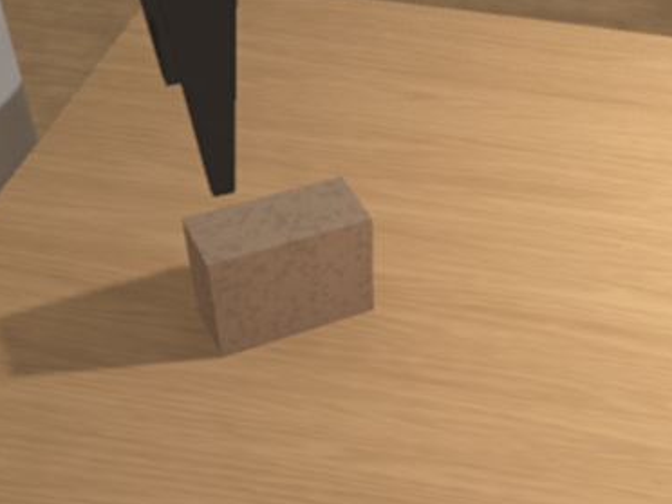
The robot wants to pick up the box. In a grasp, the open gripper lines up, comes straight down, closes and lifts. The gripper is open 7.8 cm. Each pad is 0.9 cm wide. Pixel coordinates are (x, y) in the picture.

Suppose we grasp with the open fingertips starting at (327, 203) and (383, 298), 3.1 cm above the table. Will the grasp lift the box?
Yes.
